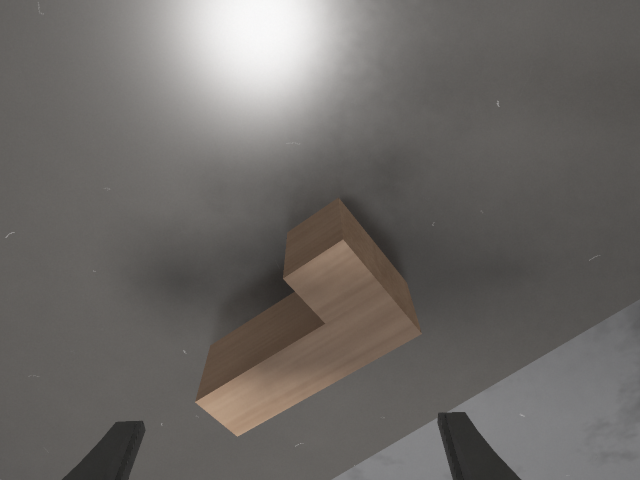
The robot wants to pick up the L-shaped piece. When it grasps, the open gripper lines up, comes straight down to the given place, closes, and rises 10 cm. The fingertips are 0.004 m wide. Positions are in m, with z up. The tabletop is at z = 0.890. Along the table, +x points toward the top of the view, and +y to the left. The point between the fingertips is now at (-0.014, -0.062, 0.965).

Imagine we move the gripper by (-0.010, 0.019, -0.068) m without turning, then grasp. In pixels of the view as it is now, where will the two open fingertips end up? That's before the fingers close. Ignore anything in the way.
(151, 310) and (353, 305)

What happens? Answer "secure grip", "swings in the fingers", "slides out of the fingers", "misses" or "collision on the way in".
collision on the way in
